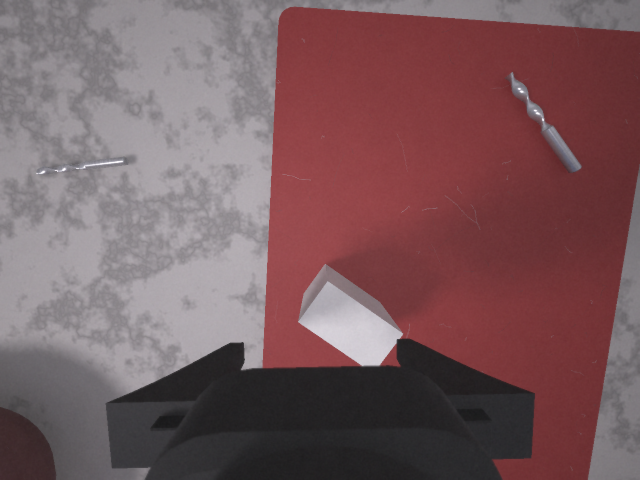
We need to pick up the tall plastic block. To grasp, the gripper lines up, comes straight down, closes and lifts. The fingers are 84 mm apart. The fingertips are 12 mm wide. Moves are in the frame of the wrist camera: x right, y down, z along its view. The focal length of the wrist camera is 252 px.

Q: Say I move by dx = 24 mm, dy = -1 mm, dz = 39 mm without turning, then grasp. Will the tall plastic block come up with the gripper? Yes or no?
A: Yes
